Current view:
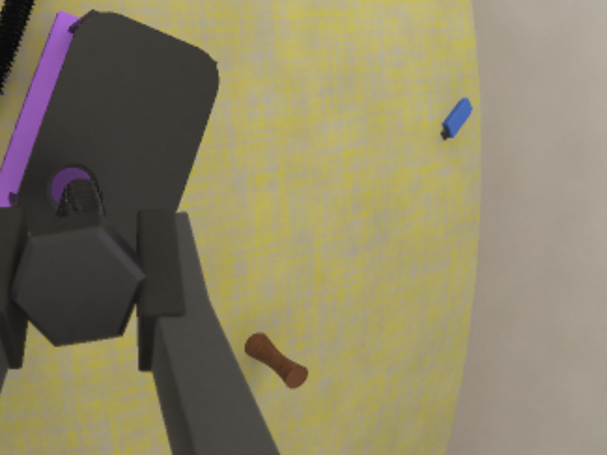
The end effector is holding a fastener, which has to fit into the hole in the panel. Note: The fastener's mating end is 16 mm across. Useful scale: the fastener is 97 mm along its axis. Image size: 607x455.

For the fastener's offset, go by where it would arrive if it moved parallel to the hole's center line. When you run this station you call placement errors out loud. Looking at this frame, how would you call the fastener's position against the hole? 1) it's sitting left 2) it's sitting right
2

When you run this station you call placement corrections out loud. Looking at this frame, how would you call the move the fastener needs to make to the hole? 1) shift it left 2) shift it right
1

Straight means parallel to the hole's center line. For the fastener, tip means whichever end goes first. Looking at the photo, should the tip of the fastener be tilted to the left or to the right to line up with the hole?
To the left.

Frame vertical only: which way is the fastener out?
Toward the bottom
